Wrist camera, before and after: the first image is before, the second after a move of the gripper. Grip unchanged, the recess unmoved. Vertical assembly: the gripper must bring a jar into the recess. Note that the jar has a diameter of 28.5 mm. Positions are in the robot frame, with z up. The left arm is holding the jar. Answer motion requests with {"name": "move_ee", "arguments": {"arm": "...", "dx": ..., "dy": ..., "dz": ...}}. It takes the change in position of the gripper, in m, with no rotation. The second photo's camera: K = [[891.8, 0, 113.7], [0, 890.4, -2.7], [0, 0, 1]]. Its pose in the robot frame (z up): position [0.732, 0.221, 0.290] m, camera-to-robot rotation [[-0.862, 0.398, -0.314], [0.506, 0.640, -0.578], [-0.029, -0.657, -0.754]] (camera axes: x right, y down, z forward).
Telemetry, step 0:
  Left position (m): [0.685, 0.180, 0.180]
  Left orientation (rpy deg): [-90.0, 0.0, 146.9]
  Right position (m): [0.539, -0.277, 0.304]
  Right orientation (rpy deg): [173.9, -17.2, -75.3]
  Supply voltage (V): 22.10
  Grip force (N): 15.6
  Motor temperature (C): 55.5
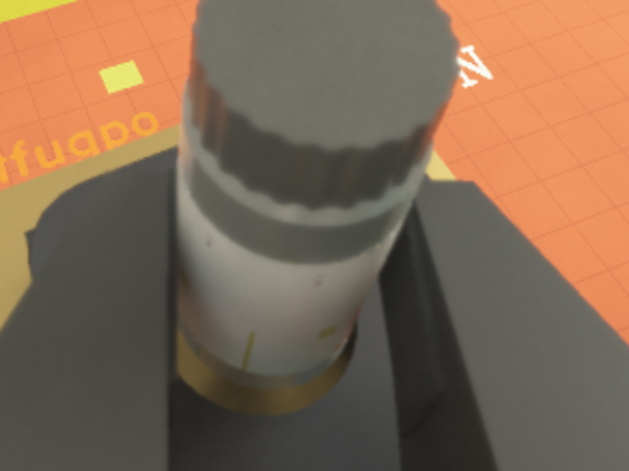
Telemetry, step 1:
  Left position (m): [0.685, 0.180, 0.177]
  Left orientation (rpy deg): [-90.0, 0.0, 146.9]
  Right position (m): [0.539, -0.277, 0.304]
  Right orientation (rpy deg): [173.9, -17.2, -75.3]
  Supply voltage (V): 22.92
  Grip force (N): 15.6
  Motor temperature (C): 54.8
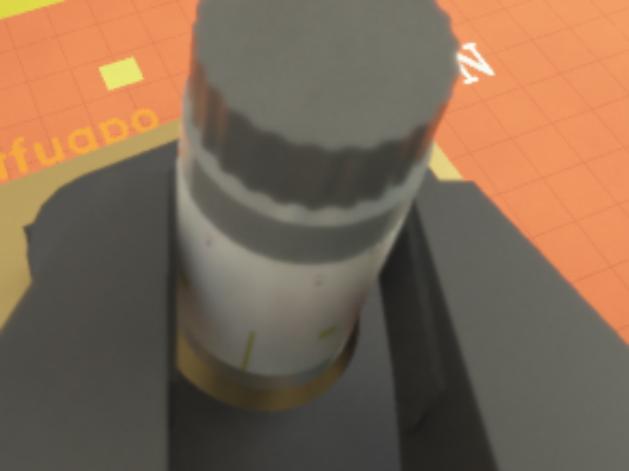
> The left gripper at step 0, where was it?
[0.685, 0.180, 0.180]
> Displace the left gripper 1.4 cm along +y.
{"name": "move_ee", "arguments": {"arm": "left", "dx": 0.000, "dy": 0.014, "dz": 0.000}}
